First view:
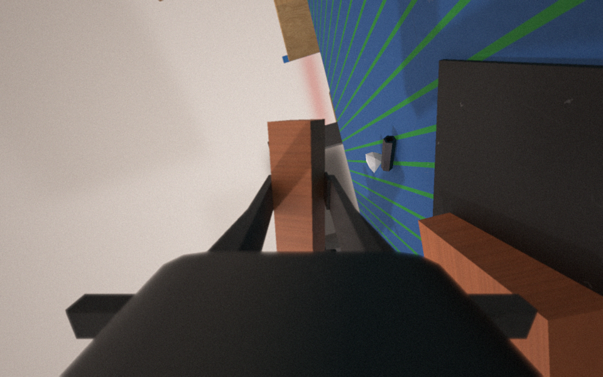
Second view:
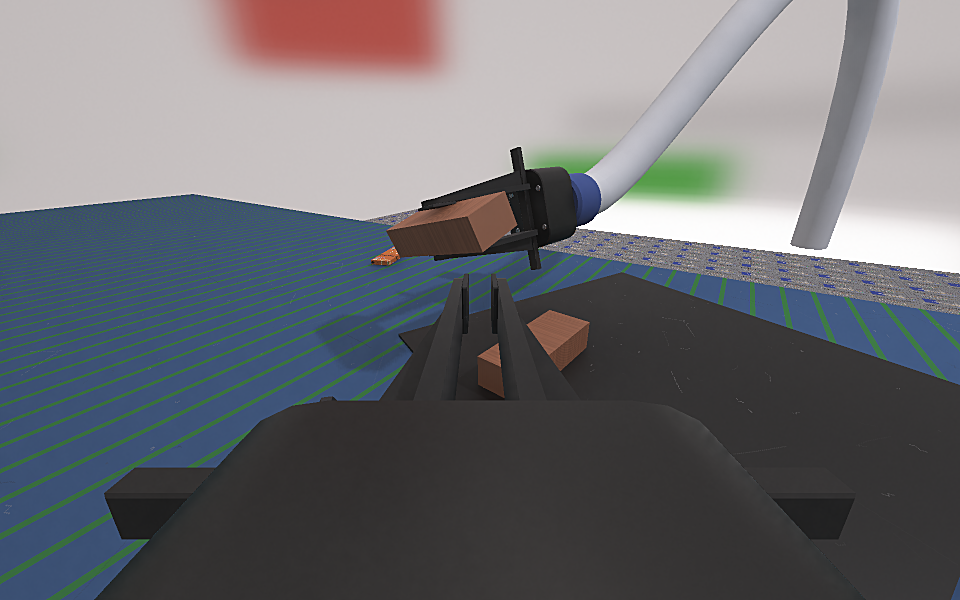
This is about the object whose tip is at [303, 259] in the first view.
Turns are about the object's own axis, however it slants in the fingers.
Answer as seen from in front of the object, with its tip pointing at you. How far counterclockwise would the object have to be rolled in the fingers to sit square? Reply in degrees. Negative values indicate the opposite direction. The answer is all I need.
-17.1
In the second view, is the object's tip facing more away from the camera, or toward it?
Toward
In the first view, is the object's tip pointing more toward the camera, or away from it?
Away
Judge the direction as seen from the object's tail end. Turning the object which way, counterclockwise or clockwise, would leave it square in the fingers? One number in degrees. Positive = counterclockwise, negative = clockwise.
17.1
